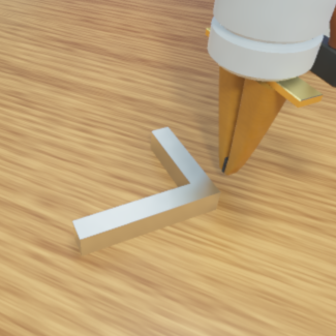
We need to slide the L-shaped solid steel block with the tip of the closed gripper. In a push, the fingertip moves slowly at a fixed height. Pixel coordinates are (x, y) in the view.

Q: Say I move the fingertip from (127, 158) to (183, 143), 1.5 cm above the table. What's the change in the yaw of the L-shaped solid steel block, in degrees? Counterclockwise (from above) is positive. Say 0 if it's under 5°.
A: -19
